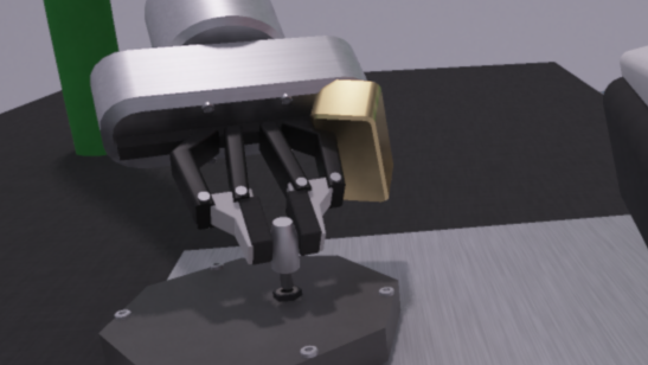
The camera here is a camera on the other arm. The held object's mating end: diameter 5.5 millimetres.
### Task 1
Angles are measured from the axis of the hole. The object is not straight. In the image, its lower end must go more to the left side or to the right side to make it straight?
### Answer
right
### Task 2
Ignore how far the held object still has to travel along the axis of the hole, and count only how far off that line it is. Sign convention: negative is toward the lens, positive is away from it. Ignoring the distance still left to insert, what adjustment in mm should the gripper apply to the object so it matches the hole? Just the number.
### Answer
3.3
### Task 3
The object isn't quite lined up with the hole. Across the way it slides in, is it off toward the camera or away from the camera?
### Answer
toward
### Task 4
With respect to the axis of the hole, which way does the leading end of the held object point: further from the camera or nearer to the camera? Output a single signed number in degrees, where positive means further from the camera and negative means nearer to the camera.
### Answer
+12
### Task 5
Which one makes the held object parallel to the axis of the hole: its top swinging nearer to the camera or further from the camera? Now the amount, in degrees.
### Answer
12° further
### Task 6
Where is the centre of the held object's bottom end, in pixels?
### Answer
[287, 287]
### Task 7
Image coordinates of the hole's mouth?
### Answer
[287, 290]
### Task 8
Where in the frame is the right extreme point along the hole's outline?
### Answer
[293, 289]
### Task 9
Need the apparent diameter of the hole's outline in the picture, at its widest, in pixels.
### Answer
14
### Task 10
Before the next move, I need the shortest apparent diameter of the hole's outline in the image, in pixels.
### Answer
5
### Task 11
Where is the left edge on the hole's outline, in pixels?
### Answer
[280, 291]
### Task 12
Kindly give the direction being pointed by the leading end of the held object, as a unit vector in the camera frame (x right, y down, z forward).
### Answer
[-0.06, 0.83, 0.55]
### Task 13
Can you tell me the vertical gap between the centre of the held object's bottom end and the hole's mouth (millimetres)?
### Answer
2.7
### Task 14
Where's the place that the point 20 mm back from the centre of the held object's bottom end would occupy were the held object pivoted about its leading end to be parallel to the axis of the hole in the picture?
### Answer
[281, 244]
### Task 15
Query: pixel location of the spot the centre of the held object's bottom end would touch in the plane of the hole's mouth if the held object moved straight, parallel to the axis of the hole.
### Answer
[288, 293]
